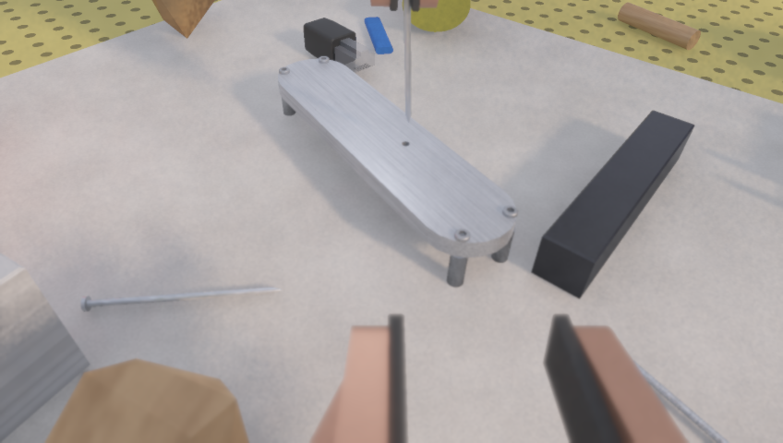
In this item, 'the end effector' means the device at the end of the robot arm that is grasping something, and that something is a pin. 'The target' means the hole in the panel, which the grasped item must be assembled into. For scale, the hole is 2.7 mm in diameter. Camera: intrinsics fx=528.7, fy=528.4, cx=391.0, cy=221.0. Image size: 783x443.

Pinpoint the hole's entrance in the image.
[405, 143]
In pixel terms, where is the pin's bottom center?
[408, 122]
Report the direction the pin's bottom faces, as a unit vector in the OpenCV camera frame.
[0.03, 0.72, 0.70]
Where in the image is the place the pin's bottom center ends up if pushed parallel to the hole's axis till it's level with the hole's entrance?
[407, 147]
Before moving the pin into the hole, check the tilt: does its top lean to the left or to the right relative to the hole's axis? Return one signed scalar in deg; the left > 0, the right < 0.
3
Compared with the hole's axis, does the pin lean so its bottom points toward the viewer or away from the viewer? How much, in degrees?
1° away
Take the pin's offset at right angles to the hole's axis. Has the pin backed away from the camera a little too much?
No
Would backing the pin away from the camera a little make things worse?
No
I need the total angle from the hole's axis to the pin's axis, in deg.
3
